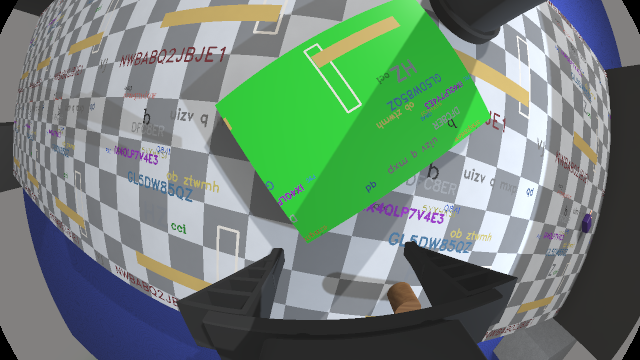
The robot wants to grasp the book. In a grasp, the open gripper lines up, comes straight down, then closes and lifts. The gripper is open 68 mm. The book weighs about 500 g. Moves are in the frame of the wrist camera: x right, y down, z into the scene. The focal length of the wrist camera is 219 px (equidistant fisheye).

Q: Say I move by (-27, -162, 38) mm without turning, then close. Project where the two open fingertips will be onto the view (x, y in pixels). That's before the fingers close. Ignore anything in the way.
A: (264, 38) and (345, 32)

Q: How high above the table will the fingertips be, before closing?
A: 16 mm

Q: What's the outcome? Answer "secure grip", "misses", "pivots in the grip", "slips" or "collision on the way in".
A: collision on the way in

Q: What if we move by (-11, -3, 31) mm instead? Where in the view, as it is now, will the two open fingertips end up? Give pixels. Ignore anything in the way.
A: (276, 235) and (373, 232)

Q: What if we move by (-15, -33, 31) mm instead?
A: (269, 193) and (368, 189)
